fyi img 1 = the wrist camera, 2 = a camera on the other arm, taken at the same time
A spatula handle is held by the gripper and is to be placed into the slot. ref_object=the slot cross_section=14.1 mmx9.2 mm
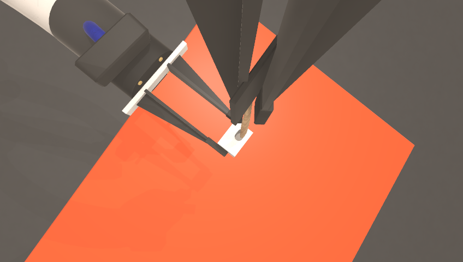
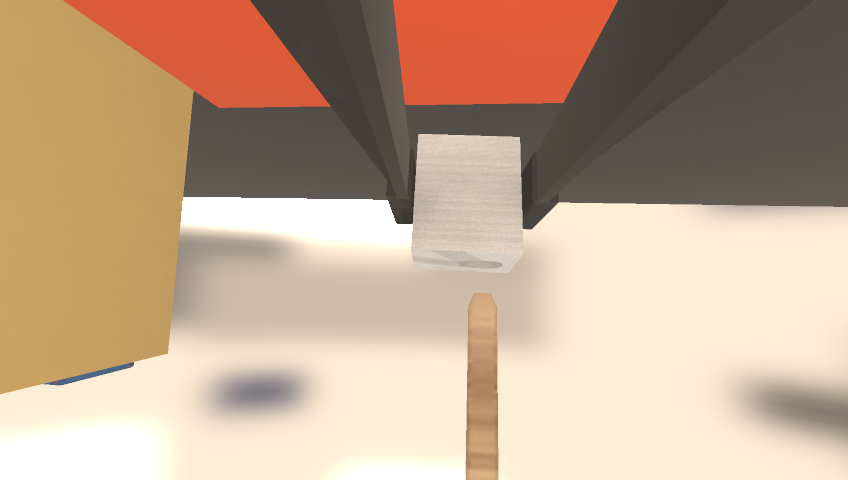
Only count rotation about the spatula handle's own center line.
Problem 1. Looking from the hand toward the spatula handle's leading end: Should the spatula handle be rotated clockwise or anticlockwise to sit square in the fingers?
Anticlockwise
